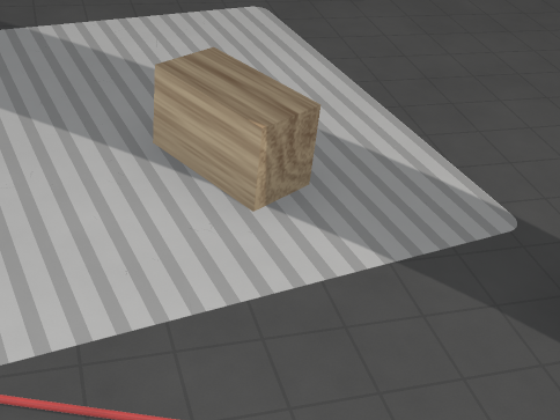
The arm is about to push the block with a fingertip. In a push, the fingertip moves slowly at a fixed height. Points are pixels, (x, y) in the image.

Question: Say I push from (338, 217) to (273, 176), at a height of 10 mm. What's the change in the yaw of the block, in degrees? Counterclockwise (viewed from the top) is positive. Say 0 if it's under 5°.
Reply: 0
